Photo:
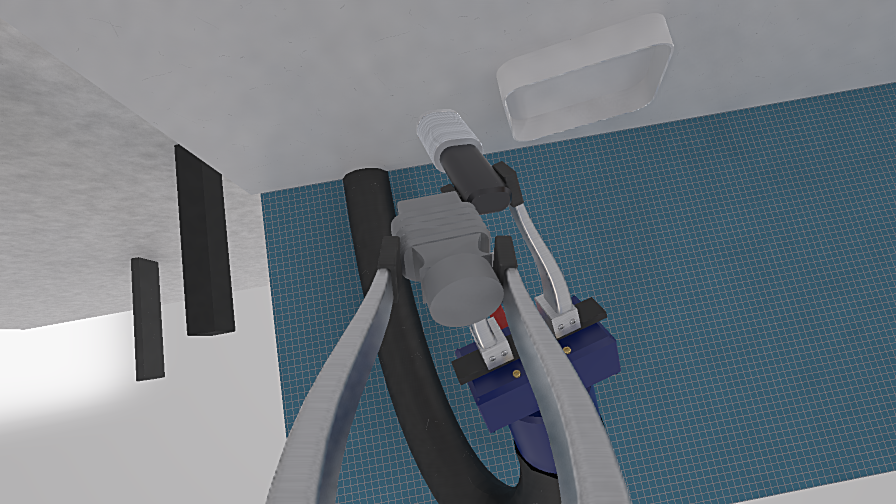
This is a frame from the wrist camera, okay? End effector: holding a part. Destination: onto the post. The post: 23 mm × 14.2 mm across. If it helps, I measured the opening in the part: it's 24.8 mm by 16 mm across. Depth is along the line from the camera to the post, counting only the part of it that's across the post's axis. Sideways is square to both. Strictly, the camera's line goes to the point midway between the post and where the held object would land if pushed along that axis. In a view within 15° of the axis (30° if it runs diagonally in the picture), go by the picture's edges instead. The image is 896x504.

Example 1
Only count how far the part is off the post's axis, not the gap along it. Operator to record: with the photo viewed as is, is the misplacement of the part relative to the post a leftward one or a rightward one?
Leftward

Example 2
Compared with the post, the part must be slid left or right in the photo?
Right

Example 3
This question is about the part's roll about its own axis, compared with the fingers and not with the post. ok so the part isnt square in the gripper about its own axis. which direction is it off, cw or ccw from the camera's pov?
ccw

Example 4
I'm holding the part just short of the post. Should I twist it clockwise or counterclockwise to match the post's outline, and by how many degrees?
Clockwise, 3 degrees.

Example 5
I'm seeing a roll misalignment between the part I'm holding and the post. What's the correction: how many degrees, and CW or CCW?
3° CW
